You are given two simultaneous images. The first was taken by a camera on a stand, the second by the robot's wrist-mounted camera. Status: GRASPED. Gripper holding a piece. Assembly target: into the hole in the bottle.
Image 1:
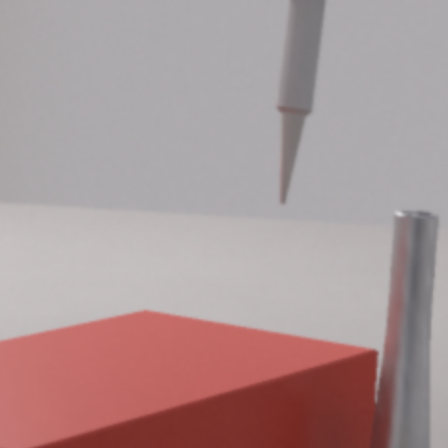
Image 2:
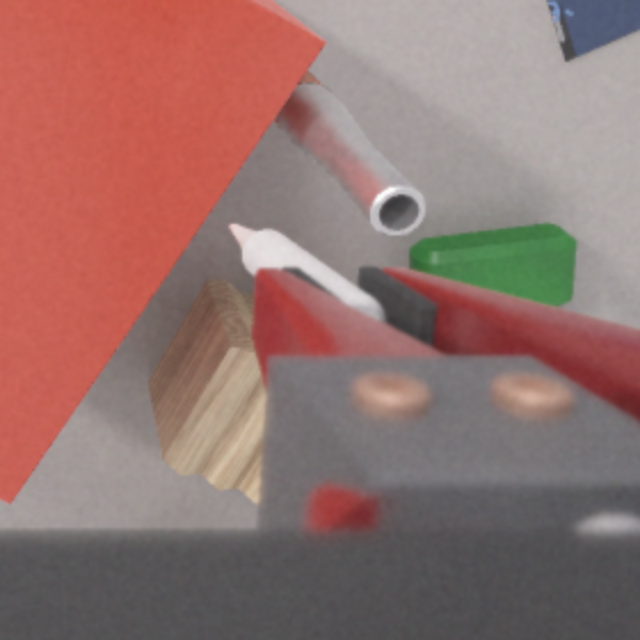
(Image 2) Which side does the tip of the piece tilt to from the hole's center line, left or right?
Left

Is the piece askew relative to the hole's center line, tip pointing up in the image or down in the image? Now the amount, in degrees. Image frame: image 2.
Down, 11°

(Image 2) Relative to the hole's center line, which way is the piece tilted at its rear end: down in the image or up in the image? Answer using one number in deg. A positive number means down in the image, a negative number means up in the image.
-11

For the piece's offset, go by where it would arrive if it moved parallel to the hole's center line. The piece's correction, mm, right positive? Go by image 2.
27.7 mm

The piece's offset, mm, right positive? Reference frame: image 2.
-27.7 mm

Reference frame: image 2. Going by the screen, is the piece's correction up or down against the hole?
The correction is up on the screen.

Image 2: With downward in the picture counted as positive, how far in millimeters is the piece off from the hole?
+3.2 mm

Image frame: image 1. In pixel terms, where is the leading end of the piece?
[282, 204]

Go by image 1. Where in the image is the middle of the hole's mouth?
[416, 212]

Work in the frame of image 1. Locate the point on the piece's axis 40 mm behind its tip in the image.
[306, 8]

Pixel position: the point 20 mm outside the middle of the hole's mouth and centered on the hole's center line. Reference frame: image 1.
[423, 115]

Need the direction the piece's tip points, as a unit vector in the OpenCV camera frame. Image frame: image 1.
[-0.13, 0.99, 0.05]

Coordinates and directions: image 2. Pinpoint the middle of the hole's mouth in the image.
[398, 212]

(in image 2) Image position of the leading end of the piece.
[233, 226]

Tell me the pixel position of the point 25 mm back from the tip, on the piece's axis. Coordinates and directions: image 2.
[277, 262]

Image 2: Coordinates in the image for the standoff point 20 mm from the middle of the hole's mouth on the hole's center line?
[444, 262]

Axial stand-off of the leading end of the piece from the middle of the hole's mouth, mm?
0.2 mm

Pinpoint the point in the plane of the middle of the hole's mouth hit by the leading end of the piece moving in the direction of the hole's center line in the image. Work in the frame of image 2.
[232, 226]

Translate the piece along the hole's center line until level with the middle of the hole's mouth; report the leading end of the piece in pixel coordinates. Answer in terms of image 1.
[282, 205]
